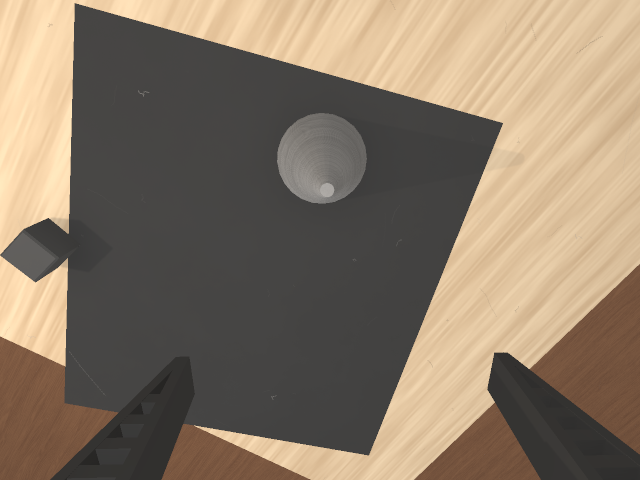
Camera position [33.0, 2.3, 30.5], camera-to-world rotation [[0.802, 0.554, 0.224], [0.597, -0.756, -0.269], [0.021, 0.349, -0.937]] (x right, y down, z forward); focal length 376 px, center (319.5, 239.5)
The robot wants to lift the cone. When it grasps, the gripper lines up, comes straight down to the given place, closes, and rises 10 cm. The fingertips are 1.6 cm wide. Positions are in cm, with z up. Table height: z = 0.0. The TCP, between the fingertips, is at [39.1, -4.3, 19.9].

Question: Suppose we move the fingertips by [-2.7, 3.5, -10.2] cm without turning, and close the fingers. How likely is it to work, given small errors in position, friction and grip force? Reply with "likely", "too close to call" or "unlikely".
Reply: likely

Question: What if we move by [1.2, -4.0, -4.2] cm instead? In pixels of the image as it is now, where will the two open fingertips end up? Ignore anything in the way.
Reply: [198, 380] and [411, 377]

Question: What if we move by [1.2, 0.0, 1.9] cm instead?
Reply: [207, 437] and [545, 431]

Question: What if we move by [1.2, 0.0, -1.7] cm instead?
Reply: [231, 360] and [492, 356]

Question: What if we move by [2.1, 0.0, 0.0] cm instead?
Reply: [242, 402] and [530, 398]

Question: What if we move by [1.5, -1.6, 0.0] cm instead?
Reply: [204, 423] and [486, 418]

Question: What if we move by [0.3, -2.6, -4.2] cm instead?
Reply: [197, 353] and [417, 350]

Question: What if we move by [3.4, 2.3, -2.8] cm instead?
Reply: [311, 331] and [556, 328]
